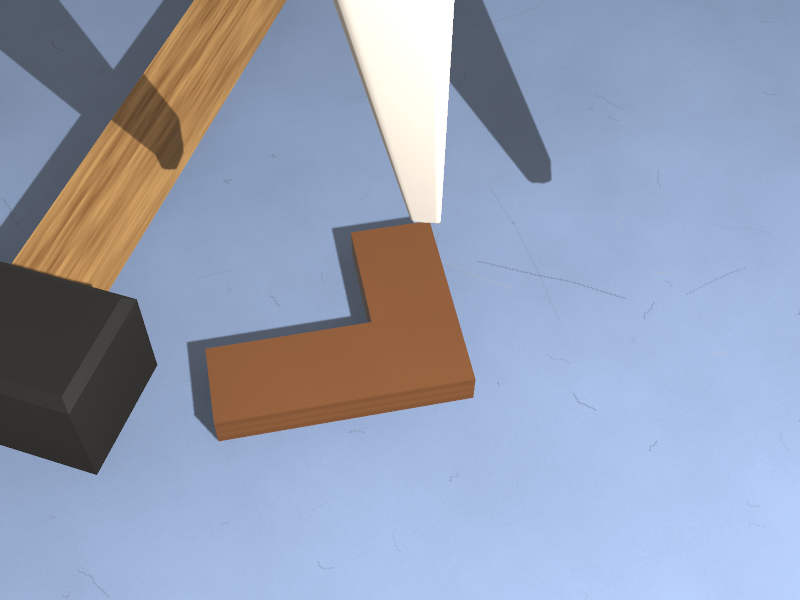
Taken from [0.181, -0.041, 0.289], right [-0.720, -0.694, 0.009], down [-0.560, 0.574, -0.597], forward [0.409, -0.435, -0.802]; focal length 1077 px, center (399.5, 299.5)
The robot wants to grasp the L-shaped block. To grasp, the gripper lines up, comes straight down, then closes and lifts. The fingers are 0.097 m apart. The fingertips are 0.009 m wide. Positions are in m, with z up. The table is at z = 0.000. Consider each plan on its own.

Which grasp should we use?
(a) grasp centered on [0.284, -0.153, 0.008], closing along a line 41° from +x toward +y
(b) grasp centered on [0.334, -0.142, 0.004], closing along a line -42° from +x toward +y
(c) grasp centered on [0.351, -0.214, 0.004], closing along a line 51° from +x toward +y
(b)

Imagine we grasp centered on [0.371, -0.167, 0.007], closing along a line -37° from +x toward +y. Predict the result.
A finger hits the L-shaped block on the way in.

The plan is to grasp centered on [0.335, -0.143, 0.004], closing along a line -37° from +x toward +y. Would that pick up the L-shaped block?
Yes

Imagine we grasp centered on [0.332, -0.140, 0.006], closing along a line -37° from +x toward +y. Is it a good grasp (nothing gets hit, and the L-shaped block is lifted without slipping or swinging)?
Yes.

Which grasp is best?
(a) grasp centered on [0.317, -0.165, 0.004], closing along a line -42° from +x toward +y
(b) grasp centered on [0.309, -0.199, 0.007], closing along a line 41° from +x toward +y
(b)
